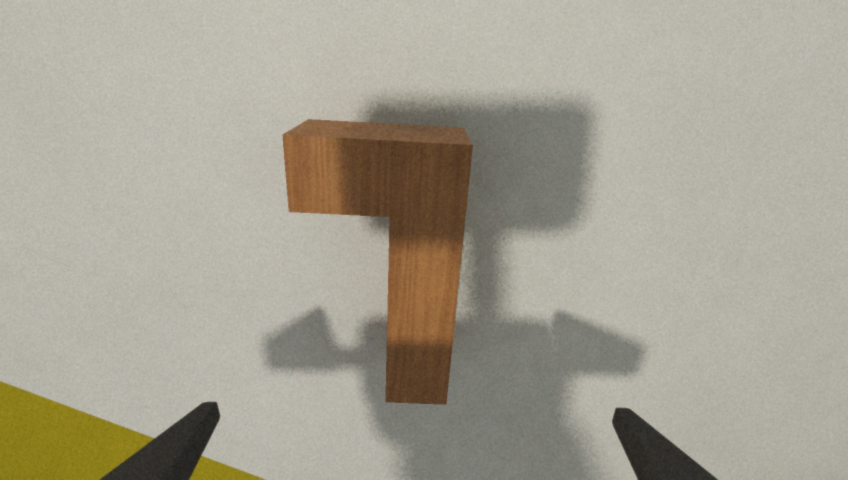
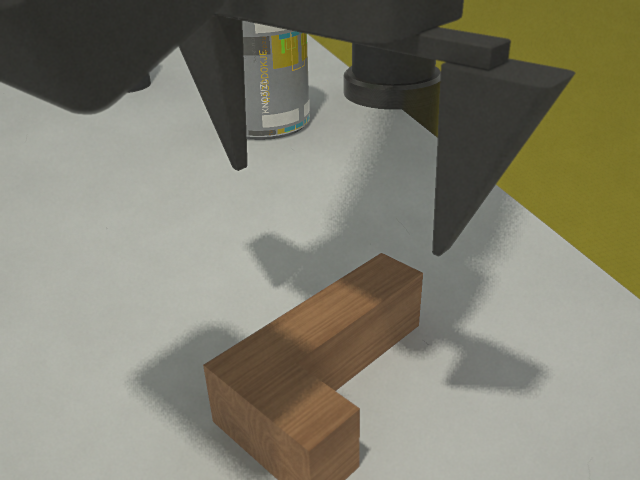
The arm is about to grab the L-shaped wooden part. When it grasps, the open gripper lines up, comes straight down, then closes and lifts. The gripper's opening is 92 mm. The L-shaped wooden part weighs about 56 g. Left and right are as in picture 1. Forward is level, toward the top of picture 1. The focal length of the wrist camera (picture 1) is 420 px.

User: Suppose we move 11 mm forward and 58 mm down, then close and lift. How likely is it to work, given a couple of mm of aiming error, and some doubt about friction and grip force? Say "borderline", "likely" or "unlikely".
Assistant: likely

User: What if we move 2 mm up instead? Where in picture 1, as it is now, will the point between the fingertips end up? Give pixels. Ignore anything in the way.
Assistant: (414, 419)
